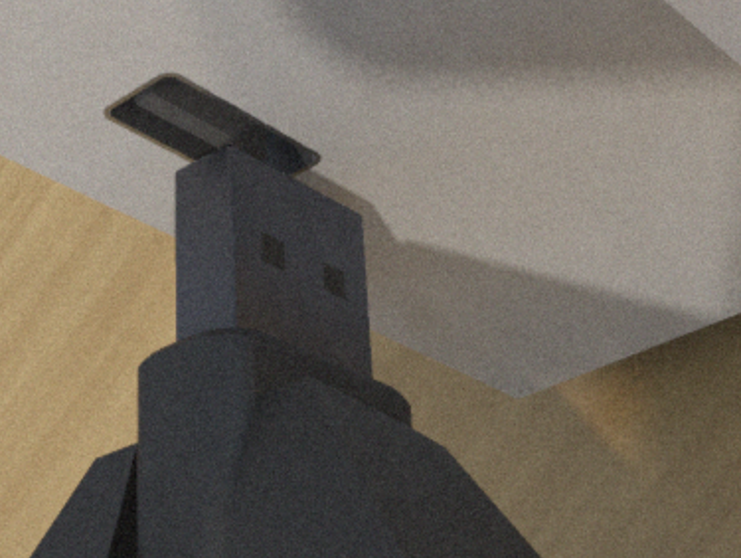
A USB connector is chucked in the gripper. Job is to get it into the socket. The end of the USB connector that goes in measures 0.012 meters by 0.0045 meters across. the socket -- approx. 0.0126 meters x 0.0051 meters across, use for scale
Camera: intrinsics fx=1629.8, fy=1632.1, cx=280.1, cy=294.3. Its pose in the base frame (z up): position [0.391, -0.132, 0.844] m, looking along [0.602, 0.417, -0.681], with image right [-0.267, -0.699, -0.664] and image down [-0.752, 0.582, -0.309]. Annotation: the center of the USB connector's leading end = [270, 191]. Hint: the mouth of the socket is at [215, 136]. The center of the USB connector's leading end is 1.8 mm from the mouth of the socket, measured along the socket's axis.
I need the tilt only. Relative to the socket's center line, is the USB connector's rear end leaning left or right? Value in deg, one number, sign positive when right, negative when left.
-2
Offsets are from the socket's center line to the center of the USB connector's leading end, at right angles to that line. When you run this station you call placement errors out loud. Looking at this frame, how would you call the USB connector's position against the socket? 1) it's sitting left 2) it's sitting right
2
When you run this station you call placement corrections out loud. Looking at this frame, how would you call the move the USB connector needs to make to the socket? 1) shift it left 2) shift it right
1
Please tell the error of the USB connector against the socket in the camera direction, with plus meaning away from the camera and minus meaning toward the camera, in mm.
+3 mm
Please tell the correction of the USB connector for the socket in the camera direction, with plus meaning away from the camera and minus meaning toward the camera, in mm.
-3 mm
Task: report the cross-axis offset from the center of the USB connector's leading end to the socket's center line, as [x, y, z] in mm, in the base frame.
[0.0, 0.0, 4.6]
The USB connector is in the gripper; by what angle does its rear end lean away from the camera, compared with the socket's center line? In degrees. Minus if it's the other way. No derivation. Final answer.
+3
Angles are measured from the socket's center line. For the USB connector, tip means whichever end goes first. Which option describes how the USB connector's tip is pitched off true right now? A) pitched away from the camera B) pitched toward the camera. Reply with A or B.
B
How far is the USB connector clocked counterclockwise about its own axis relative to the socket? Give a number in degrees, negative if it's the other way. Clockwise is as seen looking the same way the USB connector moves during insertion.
0
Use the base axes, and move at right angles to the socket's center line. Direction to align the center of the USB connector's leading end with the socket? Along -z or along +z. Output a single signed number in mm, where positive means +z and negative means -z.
+5
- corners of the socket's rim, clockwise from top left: [104, 112], [169, 73], [320, 158], [256, 192]
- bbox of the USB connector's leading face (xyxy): [171, 140, 364, 237]
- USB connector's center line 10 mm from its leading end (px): [277, 348]
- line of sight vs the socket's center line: 56°
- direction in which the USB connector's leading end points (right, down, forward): [-0.04, -0.90, 0.43]
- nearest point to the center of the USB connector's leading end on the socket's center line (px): [217, 163]
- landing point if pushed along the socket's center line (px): [268, 165]
